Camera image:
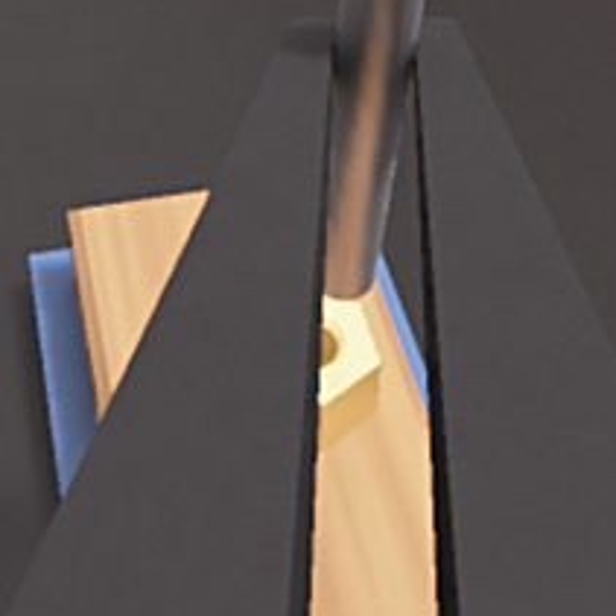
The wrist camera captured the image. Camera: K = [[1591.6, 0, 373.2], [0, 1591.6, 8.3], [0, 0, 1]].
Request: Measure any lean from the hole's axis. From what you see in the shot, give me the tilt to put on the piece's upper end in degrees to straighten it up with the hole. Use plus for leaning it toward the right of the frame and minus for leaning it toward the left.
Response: -3°
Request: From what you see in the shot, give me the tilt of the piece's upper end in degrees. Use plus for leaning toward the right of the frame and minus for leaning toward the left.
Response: 3°
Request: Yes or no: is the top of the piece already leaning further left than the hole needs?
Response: no
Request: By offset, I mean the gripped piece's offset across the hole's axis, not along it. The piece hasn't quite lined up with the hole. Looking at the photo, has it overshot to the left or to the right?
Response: It has overshot to the right.
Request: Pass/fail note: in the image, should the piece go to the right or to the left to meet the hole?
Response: To the left
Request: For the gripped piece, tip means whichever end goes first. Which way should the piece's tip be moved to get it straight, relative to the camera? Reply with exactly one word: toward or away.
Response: toward
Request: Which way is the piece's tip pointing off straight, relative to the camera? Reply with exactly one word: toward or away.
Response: away
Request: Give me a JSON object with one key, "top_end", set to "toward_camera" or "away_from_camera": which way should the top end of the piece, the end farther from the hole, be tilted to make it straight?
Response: {"top_end": "away_from_camera"}
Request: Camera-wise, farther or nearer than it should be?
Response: Nearer
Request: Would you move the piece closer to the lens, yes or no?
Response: No
